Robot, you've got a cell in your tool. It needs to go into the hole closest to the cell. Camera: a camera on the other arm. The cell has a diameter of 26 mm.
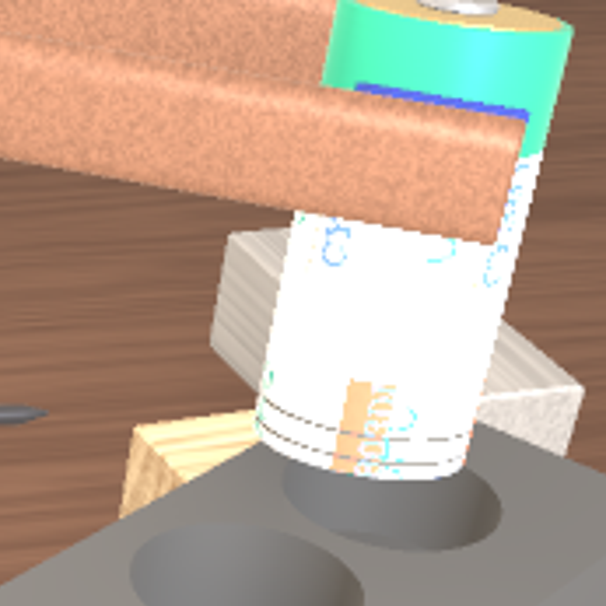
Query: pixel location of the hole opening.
(391, 494)
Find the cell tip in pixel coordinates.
(357, 444)
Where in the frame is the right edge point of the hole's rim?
(501, 515)
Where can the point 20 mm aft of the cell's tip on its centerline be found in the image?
(394, 281)
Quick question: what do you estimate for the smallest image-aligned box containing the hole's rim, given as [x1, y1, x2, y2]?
[281, 440, 501, 551]
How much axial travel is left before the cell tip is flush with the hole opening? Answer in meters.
0.0041 m
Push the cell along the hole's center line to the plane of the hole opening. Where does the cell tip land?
(350, 474)
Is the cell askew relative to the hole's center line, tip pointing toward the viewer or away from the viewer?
Toward
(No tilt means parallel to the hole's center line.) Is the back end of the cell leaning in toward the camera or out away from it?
away
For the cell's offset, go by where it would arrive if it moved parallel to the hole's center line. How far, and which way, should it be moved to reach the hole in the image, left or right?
5.4 mm right
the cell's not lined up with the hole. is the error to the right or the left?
to the left
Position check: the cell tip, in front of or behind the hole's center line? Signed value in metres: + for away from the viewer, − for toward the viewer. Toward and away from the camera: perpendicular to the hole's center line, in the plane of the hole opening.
0.0030
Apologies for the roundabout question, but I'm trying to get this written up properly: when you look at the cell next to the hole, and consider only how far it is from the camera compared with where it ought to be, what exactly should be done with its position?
Move it closer to the camera
